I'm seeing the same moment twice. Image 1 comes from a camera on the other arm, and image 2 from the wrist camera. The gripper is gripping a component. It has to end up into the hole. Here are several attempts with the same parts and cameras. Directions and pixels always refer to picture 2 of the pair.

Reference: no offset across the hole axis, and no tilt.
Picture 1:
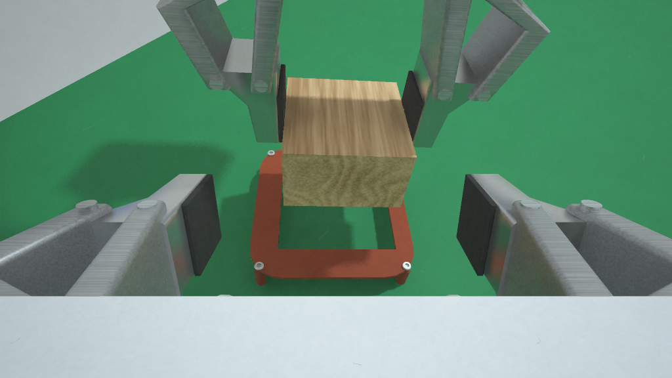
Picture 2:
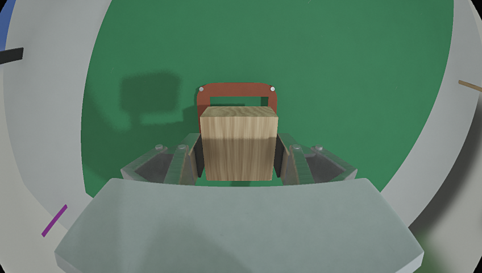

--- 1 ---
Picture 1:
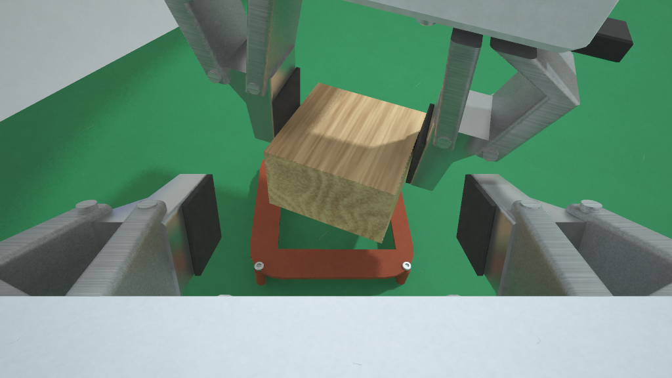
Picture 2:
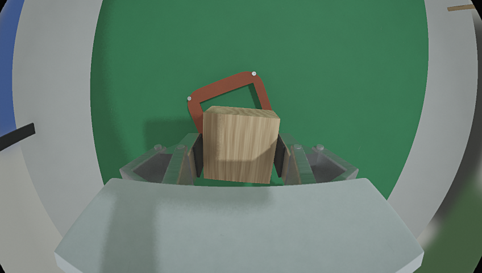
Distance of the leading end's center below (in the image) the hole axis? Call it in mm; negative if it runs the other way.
9.3
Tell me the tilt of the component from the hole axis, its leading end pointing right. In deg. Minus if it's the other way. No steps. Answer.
1
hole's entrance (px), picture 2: (235, 119)
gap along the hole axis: 28.6 mm

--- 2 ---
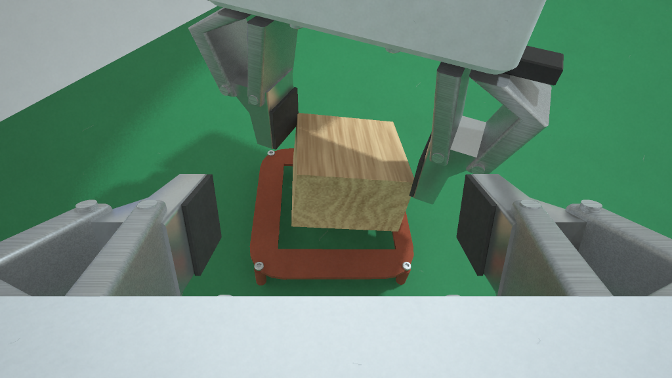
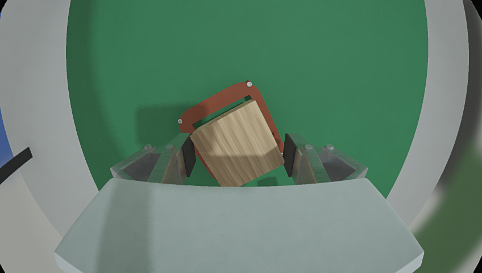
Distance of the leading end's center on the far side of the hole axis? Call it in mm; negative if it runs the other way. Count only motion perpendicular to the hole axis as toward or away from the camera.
-0.9
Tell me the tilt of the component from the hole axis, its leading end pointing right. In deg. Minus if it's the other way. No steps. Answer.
-1
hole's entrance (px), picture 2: (234, 136)
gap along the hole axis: 8.2 mm

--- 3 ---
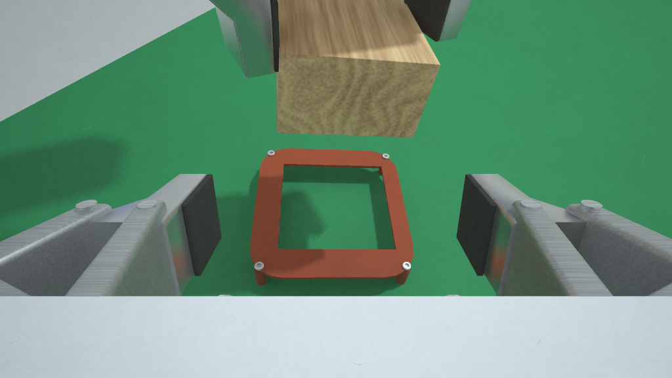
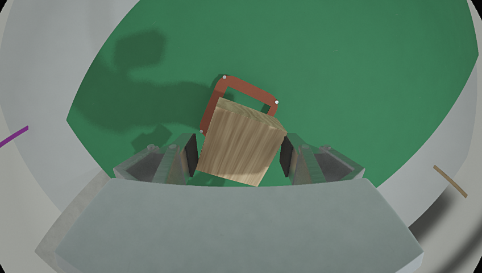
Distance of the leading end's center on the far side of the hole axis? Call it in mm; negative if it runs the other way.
-4.7
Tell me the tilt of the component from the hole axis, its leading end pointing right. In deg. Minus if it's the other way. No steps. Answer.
-3
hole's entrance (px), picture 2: (239, 116)
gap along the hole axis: 66.1 mm
